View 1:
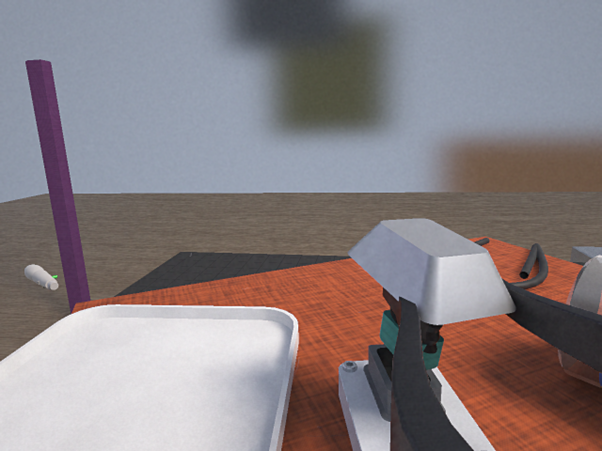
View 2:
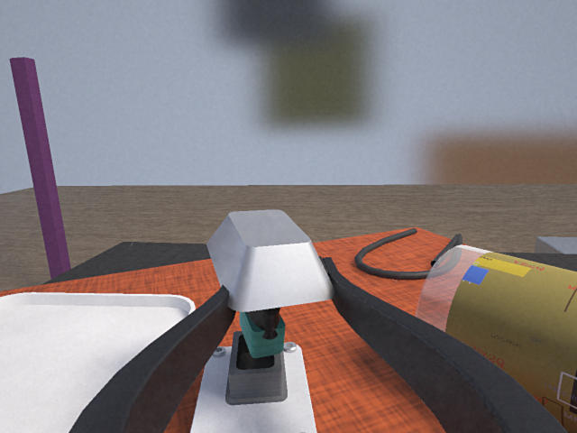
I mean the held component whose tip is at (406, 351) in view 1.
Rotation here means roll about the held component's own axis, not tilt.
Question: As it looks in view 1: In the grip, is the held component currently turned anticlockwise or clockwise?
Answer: Anticlockwise

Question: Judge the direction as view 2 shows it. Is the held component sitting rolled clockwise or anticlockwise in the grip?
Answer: Anticlockwise

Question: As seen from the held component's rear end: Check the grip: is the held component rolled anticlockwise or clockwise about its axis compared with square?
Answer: Anticlockwise
